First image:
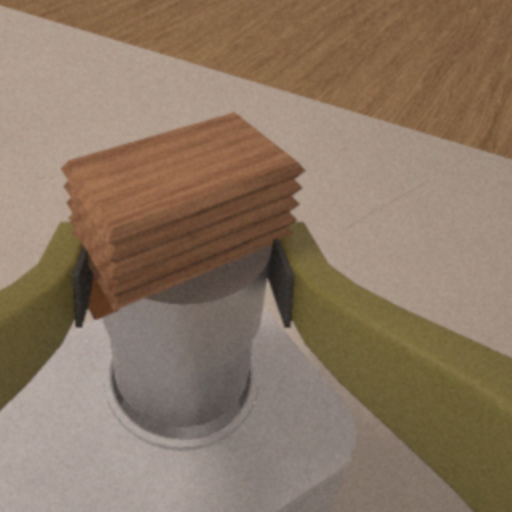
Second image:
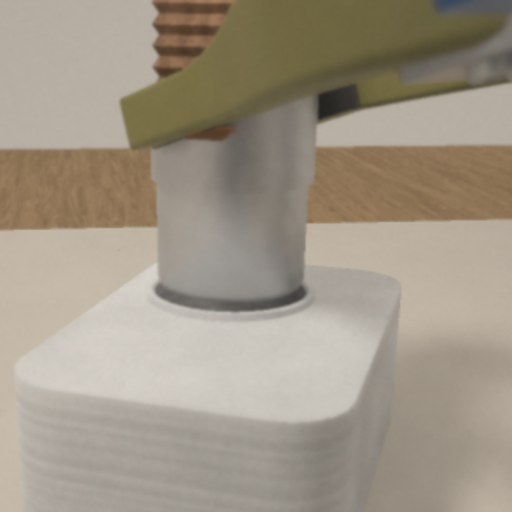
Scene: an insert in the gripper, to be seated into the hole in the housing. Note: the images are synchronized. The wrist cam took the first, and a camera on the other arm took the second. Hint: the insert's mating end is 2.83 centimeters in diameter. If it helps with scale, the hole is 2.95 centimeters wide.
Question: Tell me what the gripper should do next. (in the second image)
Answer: It's lined up and straight, so push it straight in.
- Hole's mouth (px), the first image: x=181, y=368
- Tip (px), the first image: x=181, y=364
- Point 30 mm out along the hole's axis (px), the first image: x=182, y=269
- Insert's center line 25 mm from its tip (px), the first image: x=181, y=283
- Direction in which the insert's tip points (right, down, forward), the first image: [0.00, 0.82, 0.58]
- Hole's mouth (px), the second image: x=230, y=287
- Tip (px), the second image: x=230, y=281
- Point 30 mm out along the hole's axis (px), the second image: x=233, y=131
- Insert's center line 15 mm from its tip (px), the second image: x=232, y=205
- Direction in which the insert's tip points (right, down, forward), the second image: [-0.01, 0.95, 0.32]
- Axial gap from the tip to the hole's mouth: 1.2 mm
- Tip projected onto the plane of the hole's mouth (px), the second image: x=230, y=287
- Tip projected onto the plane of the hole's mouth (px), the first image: x=181, y=368
